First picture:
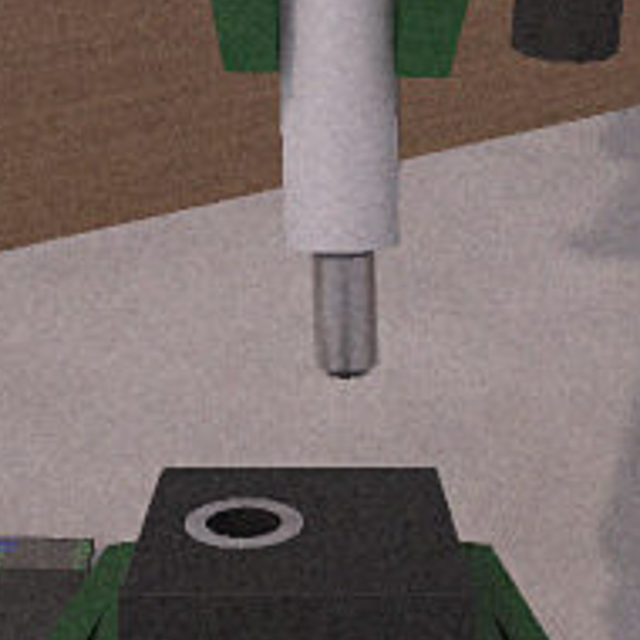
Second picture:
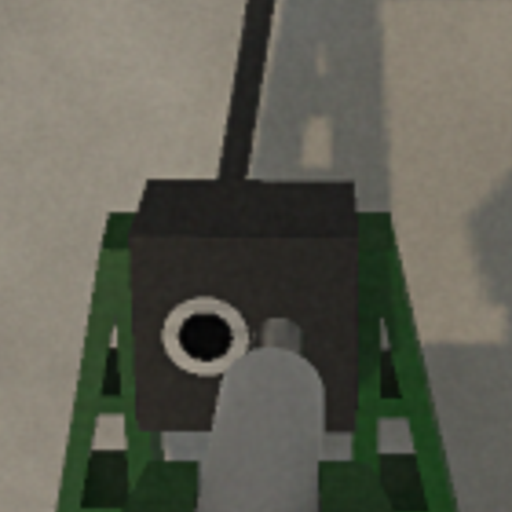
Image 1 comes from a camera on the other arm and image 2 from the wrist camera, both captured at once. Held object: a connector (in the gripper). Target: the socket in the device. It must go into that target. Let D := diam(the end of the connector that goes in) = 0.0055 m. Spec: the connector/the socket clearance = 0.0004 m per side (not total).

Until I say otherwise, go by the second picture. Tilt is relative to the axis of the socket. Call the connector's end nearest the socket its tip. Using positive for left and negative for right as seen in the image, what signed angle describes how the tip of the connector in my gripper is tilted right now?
-2°
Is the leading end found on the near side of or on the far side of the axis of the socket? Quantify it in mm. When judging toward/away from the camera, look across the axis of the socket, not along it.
near side, 7 mm
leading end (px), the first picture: (347, 372)
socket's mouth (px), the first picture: (244, 522)
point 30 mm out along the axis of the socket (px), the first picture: (242, 151)
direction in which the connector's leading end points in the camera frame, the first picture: [0.03, 1.00, 0.04]
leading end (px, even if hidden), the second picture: (278, 338)
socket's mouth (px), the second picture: (205, 336)
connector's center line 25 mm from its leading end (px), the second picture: (261, 483)
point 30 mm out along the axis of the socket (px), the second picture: (177, 506)
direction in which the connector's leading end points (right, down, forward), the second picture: [0.07, -0.23, 0.97]
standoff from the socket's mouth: 11 mm
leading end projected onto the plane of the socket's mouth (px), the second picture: (281, 290)
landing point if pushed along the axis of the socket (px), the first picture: (346, 494)
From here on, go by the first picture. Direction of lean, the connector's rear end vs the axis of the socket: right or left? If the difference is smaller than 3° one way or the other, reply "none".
none
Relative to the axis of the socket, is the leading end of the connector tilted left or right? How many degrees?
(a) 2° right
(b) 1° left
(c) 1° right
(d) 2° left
a
